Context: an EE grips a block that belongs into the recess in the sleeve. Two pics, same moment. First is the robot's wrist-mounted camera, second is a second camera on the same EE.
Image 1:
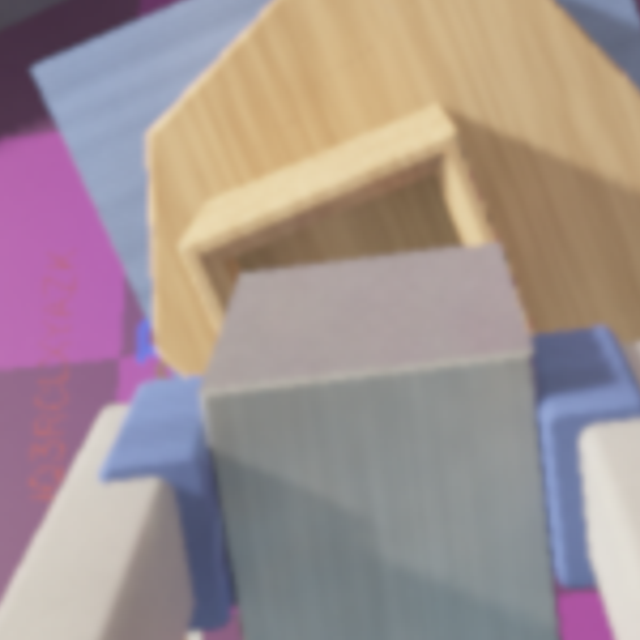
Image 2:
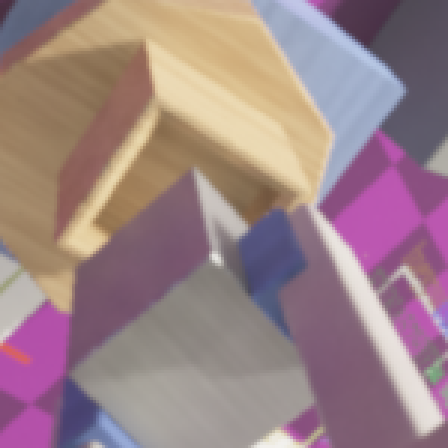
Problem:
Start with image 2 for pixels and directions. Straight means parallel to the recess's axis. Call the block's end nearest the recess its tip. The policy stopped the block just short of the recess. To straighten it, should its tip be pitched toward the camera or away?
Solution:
Its tip should be pitched toward the camera.

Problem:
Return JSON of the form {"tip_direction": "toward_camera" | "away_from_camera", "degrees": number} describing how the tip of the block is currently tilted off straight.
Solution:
{"tip_direction": "away_from_camera", "degrees": 3}

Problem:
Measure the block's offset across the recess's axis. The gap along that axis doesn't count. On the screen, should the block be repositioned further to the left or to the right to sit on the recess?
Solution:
It should be repositioned further to the right.

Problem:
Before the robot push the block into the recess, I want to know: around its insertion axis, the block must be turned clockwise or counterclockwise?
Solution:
Counterclockwise

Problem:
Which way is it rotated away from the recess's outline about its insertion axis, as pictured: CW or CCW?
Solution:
CW

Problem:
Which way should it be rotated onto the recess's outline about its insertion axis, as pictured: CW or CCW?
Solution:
CCW
